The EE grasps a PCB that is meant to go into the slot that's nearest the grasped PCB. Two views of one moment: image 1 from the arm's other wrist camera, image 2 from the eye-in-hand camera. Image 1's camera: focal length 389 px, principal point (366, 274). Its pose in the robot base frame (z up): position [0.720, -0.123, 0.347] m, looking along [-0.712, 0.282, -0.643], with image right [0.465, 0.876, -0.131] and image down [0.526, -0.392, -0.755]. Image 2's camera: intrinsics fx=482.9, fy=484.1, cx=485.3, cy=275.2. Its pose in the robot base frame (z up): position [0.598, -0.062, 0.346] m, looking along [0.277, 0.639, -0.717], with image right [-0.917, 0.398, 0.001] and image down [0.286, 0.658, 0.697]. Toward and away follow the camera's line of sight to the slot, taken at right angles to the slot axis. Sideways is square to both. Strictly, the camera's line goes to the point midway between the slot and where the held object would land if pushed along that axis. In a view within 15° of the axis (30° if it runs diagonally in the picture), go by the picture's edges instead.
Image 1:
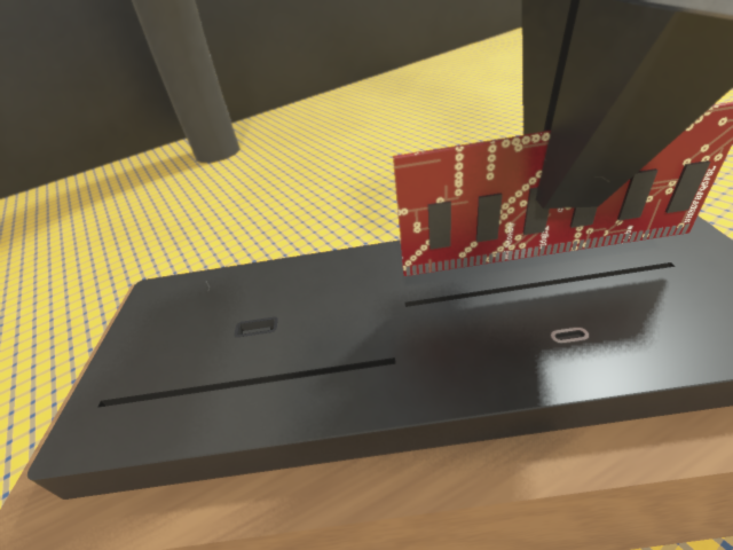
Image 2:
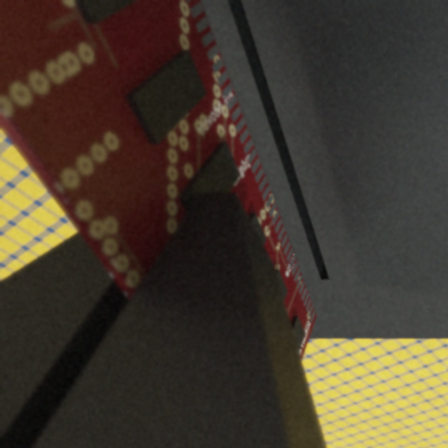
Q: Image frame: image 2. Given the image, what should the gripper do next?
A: It's lined up and straight, so push it straight in.
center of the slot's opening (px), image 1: (538, 284)
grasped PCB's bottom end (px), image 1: (544, 253)
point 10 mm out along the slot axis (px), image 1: (542, 261)
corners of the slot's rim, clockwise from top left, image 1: (408, 301), (666, 262), (671, 267), (409, 306)
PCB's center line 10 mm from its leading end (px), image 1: (549, 227)
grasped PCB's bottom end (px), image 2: (254, 155)
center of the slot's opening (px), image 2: (274, 122)
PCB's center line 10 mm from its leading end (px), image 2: (234, 186)
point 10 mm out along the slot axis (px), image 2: (257, 147)
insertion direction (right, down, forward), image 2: [0.00, -0.70, 0.72]
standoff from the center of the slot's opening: 1.28 cm
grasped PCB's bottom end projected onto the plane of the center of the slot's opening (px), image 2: (275, 123)
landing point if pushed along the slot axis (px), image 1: (538, 284)
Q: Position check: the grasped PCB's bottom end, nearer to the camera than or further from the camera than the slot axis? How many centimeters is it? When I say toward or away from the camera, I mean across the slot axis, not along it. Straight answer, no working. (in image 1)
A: 0.03 cm further
